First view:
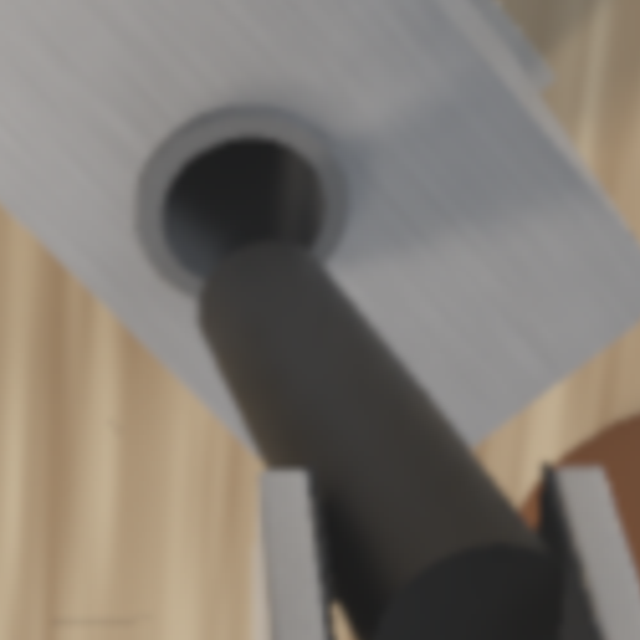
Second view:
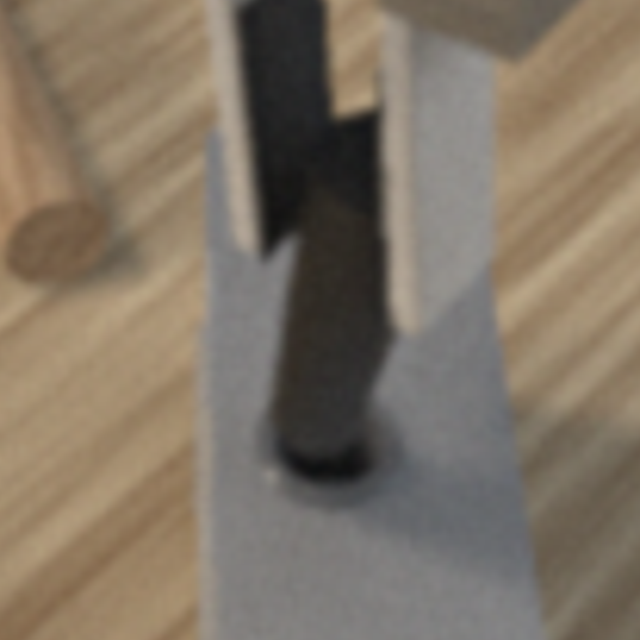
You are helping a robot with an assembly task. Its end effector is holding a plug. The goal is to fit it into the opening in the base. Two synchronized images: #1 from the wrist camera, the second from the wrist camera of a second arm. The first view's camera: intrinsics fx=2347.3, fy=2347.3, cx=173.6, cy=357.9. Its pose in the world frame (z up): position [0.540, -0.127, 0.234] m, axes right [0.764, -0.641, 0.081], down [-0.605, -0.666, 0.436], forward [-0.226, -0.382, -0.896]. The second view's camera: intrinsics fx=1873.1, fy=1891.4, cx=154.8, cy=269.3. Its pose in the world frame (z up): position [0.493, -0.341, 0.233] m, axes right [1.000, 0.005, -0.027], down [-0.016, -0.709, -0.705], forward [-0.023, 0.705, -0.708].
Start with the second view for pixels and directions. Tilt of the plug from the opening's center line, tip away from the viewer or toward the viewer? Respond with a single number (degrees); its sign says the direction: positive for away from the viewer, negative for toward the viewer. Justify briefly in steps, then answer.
Tip at (315, 413)
30 mm back along its center line: (356, 260)
If it were straight, that would be at (326, 242)
The difference has a component of 14.1 px toward the viewer
At about 7.37 px/mm, that's 14.1 / 7.37 = 1.9 mm
Its tail end leans asin(1.9 / 30) = 4° that way, so its tip points away from the viewer
So: 4
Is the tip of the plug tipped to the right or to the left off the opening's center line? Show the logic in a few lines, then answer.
Tip at (315, 413)
30 mm back along its center line: (356, 260)
If it were straight, that would be at (326, 242)
The difference has a component of 31.5 px to the right
At about 9.7 px/mm, that's 31.5 / 9.7 = 3.2 mm
Its tail end leans asin(3.2 / 30) = 6° that way, so its tip points to the left
So: left
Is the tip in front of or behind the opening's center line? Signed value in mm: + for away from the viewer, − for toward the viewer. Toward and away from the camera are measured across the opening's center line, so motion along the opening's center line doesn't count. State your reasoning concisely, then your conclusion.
The second view: tip at (315, 413), opening at (328, 439)
The first view: tip at (264, 304), opening at (244, 213)
Let g be the gap along the axis, d the offset away from the second view's camera, and s the offset to the right in the second view
s ≈ -1.8 mm
In the second view it looks 2.8 mm out along the axis: 0.58 g + 0.82 d + 0.01 s = 2.8
In the first view it looks 7.3 mm out along the axis: 0.46 g - 0.86 d - 0.22 s = 7.3
Solving: g = 9.2 mm, d = -3.1 mm
So: -3.1
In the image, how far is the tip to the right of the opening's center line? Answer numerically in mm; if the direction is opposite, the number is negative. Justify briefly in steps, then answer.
Tip at (315, 413), opening at (328, 439)
Gap along the axis ≈ 9.3 mm
Pushed straight in, it lands at (312, 459)
Its miss has a component of 14.8 px to the left
Scale that way ≈ 8.34 px/mm
Offset = 14.8 / 8.34 = 1.8 mm
So: -1.8
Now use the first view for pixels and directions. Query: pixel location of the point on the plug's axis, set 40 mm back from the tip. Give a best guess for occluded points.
(442, 584)
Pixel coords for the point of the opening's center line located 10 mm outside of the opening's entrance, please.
(264, 269)
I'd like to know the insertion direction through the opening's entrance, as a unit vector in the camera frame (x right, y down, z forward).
[-0.13, -0.49, 0.86]
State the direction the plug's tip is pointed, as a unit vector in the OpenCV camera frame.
[-0.26, -0.47, 0.84]
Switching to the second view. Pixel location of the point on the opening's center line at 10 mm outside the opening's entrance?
(332, 389)
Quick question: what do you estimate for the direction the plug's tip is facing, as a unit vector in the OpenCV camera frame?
[-0.07, 0.58, 0.81]
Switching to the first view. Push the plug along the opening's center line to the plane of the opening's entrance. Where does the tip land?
(245, 252)
